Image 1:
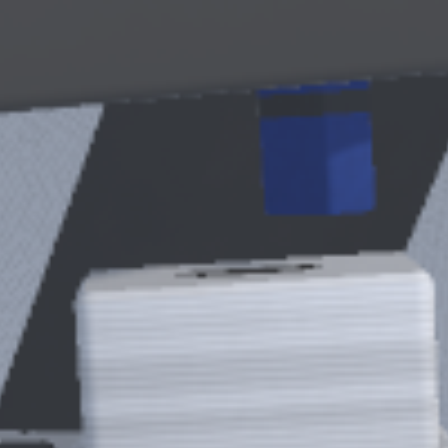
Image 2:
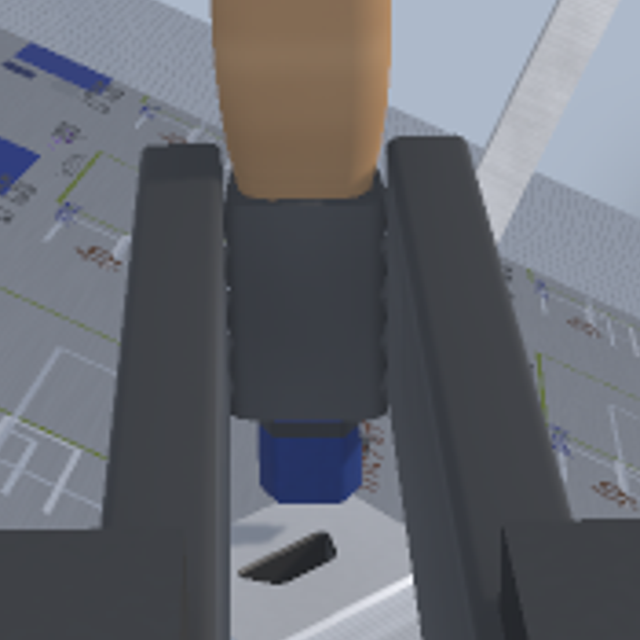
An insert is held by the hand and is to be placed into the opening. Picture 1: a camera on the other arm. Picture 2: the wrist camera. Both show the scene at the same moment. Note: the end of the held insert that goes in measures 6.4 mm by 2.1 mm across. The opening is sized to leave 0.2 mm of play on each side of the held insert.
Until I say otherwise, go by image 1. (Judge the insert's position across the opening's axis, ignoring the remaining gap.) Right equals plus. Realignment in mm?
-3 mm
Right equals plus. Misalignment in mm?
3 mm
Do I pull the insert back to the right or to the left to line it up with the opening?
left
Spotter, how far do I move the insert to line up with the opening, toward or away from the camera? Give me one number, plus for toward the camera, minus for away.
+2 mm
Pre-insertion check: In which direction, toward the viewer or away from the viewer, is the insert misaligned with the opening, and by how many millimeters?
Away from the viewer, 2 mm
